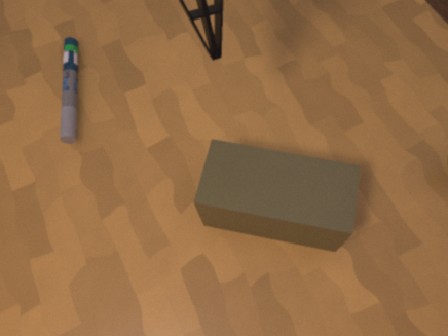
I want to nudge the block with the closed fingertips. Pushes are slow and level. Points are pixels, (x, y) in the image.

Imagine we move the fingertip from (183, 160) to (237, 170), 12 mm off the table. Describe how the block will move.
It slides, and turns clockwise by about 10° (seen from above).
